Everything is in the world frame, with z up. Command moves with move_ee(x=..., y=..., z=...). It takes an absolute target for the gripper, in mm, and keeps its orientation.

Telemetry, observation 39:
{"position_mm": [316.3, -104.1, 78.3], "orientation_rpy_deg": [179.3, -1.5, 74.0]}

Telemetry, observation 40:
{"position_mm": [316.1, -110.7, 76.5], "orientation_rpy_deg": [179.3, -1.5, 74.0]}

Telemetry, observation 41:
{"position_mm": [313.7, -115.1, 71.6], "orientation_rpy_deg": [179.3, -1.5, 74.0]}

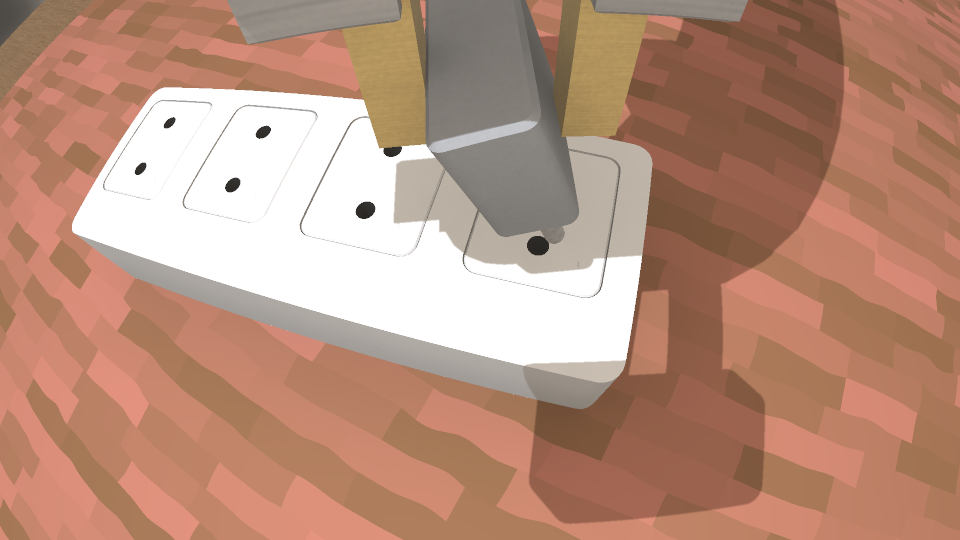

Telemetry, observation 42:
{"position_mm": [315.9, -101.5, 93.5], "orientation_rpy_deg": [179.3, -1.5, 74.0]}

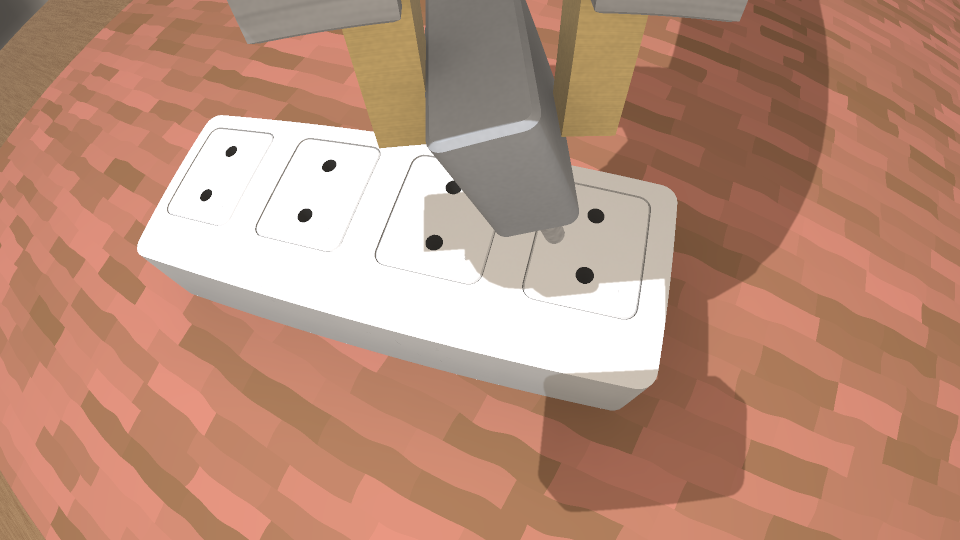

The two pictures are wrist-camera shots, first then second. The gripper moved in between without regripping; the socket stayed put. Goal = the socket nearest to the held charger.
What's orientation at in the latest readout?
[179.3, -1.5, 74.0]
